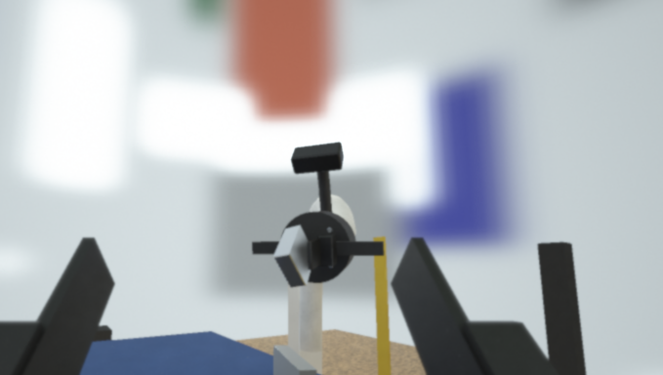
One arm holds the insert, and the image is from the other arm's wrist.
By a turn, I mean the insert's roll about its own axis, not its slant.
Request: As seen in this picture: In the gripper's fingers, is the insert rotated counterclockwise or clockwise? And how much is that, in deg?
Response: counterclockwise, 13°
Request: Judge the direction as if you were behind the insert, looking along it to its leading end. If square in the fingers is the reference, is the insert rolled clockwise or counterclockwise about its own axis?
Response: clockwise
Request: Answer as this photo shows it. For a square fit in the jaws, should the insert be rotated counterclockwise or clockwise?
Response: clockwise
